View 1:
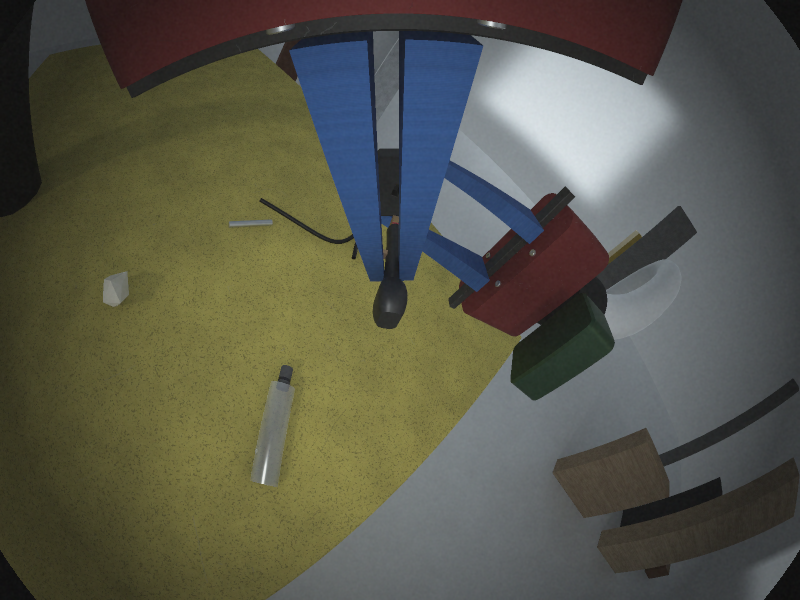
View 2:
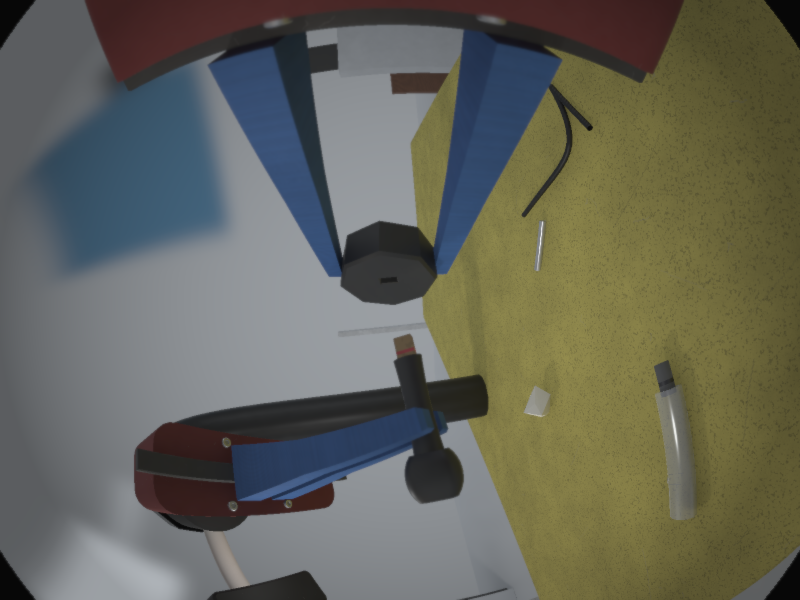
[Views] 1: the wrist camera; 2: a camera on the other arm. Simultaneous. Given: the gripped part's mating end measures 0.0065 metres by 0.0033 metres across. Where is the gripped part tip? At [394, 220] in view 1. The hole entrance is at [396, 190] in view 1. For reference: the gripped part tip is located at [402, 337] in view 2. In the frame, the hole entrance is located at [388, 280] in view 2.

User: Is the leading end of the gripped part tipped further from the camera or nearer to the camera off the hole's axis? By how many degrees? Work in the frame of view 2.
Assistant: further, 1 degree
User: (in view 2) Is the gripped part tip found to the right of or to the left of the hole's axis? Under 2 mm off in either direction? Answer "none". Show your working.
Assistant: Leading end at [402, 337], hole at [388, 280]
Gap along the axis ≈ 24.7 mm
Pushed straight in, it lands at [400, 279]
Its miss has a component of 11.8 px to the right
Scale that way ≈ 2.5 px/mm
Offset = 11.8 / 2.5 = 4.7 mm
So: right
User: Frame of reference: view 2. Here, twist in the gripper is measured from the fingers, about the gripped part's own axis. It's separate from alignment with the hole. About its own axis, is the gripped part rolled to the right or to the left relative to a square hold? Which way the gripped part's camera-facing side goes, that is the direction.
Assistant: right
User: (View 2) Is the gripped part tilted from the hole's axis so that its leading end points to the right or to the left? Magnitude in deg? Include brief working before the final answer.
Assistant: Leading end at [402, 337]
50 mm back along its center line: [434, 477]
If it were straight, that would be at [408, 480]
The difference has a component of 26.1 px to the right
At about 3.16 px/mm, that's 26.1 / 3.16 = 8.3 mm
Its back end leans asin(8.3 / 50) = 10° that way, so its leading end points to the left
So: left, 10 degrees
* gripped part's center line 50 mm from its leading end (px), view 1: [389, 304]
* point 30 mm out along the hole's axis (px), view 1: [398, 218]
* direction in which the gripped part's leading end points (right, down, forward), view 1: [0.03, -0.83, 0.55]
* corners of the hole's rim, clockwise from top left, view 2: [379, 278], [396, 277], [397, 282], [380, 284]
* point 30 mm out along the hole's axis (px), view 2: [390, 352]
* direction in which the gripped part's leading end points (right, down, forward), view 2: [-0.20, -0.85, 0.49]
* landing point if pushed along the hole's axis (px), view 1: [393, 197]
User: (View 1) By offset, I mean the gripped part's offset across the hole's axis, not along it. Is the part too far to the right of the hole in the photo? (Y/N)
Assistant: N
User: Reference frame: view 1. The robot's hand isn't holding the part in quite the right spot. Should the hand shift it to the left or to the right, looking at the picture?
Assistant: It should shift it to the right.
